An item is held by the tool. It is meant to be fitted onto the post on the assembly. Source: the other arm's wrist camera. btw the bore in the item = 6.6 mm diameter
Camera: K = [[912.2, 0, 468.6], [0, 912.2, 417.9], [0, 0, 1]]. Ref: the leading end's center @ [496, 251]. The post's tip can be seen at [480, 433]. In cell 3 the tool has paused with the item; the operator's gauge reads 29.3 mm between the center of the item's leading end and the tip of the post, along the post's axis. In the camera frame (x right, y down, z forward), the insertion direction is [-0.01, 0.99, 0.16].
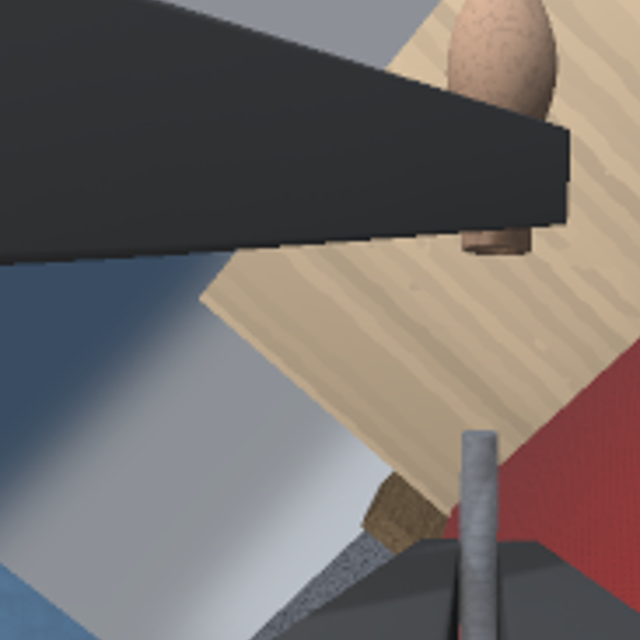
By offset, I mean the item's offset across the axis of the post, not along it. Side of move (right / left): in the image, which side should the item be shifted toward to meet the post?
Left
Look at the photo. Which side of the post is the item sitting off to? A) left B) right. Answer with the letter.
B
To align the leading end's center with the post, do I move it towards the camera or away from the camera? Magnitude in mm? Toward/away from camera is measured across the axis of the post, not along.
Can't tell exactly from this view: somewhere between 2 mm towards and 11 mm away. A closer look or another angle would help.
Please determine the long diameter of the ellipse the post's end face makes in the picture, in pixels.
38
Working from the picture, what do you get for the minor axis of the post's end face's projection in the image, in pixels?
7
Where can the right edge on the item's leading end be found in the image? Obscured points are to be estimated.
[531, 252]
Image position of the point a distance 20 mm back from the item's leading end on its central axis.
[500, 122]
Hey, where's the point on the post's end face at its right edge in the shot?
[499, 433]
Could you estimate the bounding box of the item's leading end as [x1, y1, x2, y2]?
[461, 246, 531, 256]
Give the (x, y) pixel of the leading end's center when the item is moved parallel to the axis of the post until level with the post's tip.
[493, 435]
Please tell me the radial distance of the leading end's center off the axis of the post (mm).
3
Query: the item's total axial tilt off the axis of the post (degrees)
7.1
